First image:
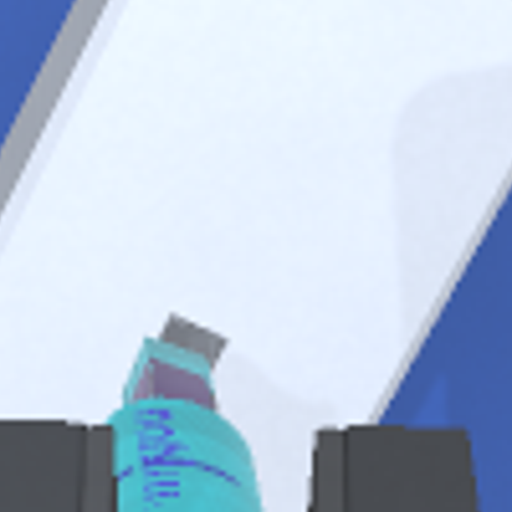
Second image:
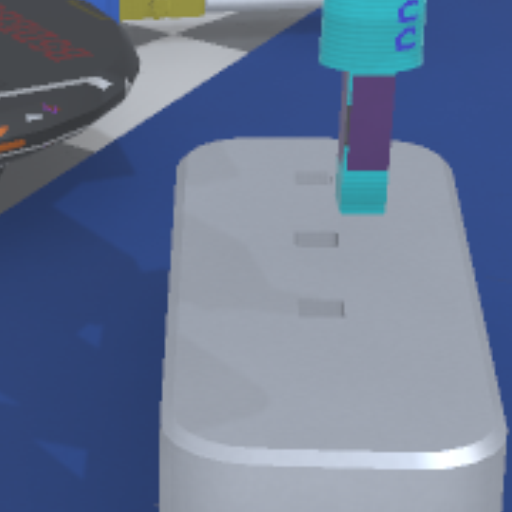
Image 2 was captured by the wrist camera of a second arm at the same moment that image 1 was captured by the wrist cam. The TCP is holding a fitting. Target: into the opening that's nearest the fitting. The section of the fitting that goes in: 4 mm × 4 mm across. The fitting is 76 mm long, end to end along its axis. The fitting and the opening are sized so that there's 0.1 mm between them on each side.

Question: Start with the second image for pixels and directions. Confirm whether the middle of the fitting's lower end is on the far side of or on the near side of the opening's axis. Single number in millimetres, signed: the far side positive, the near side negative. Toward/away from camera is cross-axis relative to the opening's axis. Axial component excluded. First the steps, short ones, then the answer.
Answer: The second image: tip at (359, 206), opening at (321, 308)
The first image: tip at (164, 374), opening at (185, 353)
Let g be the gap along the axis, d the offset away from the second image's camera, and s the offset to the right in the second image
s ≈ 3.1 mm
In the second image it looks 9.4 mm out along the axis: 0.92 g + 0.39 d = 9.4
In the first image it looks -1.6 mm across the axis (right is positive): -0.66 d - 0.75 s = -1.6
Solving: g = 10.7 mm, d = -1.1 mm
Answer: -1.1
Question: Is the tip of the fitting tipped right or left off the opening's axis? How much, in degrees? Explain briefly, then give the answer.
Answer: Tip at (359, 206)
10 mm back along its center line: (367, 102)
If it were straight, that would be at (364, 101)
The difference has a component of 2.6 px right
At about 11.42 px/mm, that's 2.6 / 11.42 = 0.2 mm
Its tail end leans asin(0.2 / 10) = 1° that way, so its tip points left
Answer: Left, 1 degree
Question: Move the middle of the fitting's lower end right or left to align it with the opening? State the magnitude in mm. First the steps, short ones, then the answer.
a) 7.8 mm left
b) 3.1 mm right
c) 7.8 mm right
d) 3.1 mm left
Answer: Tip at (359, 206), opening at (321, 308)
Gap along the axis ≈ 10.6 mm
Pushed straight in, it lands at (354, 314)
Its miss has a component of 33.7 px right
Scale that way ≈ 10.97 px/mm
Offset = 33.7 / 10.97 = 3.1 mm
Answer: d
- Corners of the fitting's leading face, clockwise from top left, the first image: (145, 334), (207, 356), (182, 414), (121, 392)
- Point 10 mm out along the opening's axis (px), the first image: (197, 407)
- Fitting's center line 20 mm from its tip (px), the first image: (182, 497)
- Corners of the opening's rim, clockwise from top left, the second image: (297, 299), (343, 299), (345, 317), (298, 316)
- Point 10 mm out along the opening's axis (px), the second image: (325, 207)
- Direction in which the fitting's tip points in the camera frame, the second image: [0.02, 0.91, 0.42]
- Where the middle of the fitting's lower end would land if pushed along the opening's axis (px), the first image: (153, 319)
